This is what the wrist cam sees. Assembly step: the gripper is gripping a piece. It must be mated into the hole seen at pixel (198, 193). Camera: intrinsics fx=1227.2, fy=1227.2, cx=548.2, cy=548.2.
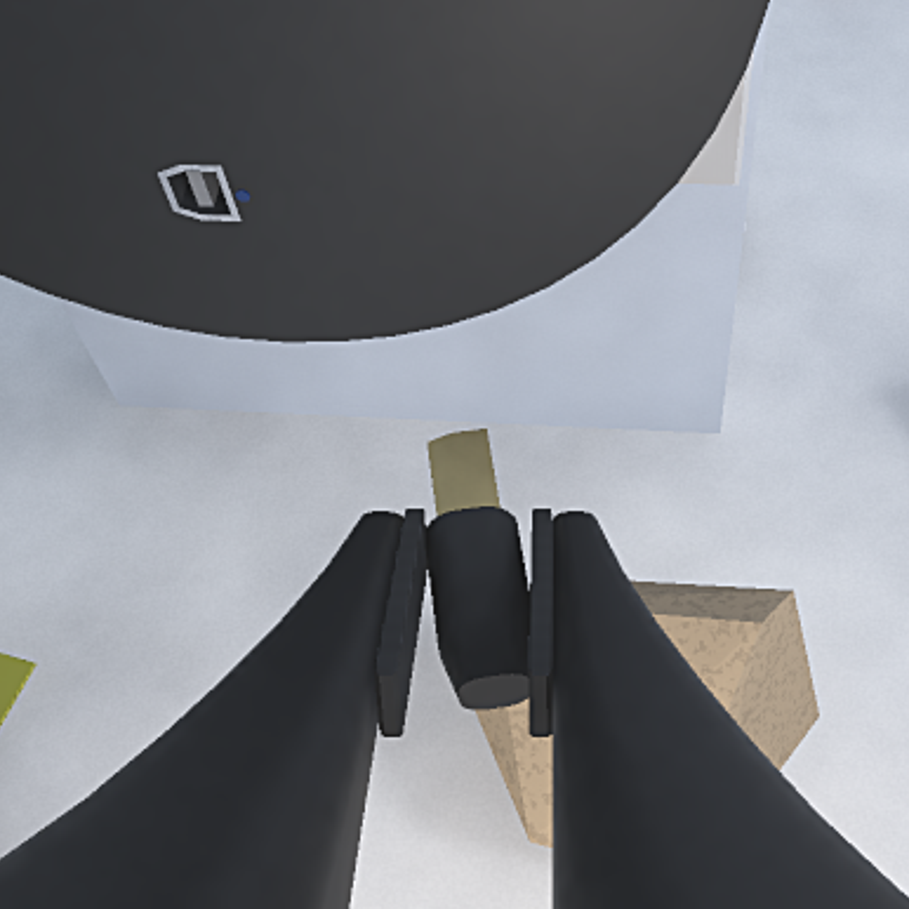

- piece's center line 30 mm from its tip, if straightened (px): (422, 675)

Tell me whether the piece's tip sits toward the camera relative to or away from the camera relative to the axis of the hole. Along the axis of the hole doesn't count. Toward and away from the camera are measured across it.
toward
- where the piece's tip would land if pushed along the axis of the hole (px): (499, 196)

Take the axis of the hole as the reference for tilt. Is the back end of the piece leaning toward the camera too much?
Yes

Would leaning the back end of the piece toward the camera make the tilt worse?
Yes
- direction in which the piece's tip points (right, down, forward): [-0.16, -0.84, 0.52]

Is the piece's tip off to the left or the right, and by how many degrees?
The left, 14°

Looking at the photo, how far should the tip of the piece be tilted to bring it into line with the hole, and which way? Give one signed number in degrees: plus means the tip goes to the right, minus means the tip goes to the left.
14°
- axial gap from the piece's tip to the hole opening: 43.2 mm
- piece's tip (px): (458, 450)
